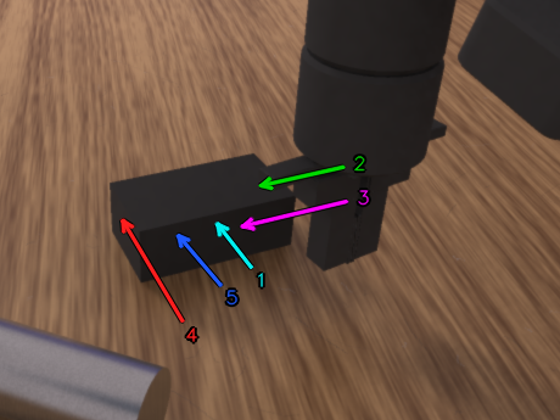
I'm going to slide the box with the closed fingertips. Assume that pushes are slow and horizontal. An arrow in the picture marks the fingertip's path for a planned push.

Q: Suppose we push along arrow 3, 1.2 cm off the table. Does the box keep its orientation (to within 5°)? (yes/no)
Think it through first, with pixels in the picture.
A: The push goes from [346, 201] to [243, 226].
In the picture, it goes mostly left.
The center of mass is at [201, 214]. Projected to the push's height, it's at [200, 219].
The push's line passes below the center of mass.
Pushing left, below the center of mass, turns it clockwise.
Answer: no
